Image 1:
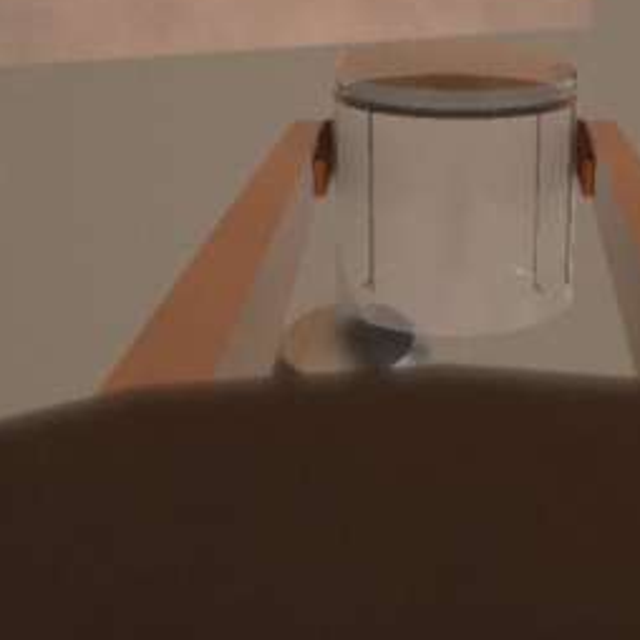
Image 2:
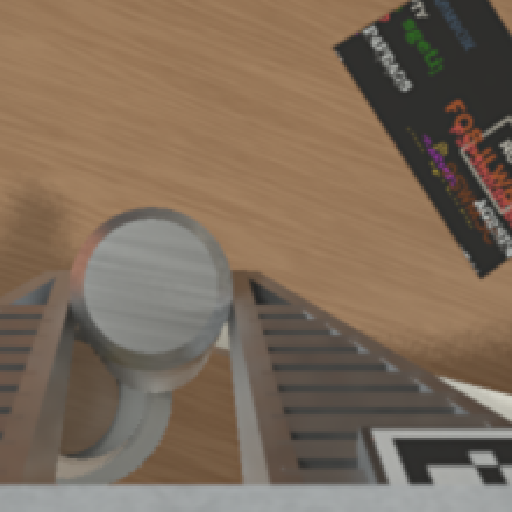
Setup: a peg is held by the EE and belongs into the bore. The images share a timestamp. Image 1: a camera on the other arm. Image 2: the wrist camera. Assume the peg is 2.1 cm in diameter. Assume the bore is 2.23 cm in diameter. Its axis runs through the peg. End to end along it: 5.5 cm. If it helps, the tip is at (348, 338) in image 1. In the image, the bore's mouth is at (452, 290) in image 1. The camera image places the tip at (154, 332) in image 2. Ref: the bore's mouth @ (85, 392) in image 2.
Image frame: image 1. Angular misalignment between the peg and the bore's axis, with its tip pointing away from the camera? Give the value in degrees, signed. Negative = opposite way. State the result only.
-13
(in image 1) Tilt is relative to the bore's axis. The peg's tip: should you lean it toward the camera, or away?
away
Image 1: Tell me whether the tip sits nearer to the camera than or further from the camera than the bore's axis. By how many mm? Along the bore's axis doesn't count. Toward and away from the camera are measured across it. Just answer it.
7 mm nearer
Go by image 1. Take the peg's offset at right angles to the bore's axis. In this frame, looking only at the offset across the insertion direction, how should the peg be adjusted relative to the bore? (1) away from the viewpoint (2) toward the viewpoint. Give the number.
1
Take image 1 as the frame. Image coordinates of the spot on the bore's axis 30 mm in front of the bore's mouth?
(449, 490)
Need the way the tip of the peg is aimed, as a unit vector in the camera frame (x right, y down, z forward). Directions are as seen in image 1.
[-0.03, -0.89, -0.45]
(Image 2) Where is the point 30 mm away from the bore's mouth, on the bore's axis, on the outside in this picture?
(118, 388)
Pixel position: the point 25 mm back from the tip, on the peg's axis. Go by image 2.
(153, 314)
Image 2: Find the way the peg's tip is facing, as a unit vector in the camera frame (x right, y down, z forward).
[0.00, 0.31, 0.95]
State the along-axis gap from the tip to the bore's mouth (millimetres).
4
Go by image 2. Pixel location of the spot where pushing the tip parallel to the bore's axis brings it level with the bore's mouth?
(149, 334)
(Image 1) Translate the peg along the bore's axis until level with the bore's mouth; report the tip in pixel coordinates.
(347, 310)
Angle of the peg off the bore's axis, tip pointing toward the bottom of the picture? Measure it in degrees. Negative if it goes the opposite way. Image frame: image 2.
2
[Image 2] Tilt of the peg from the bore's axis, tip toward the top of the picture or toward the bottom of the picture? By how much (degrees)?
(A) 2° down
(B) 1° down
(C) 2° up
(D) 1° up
A
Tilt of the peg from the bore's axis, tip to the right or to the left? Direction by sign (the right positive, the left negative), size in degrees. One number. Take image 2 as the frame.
14
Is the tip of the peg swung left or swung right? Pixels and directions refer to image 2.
It's swung right.
